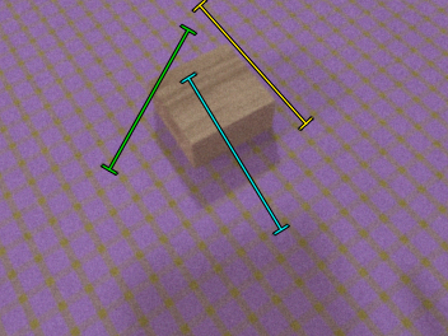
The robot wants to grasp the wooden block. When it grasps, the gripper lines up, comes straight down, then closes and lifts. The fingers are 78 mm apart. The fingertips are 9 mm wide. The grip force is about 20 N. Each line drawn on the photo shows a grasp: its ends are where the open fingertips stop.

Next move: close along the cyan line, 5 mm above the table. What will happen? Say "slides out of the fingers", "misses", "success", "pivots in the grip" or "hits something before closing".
success
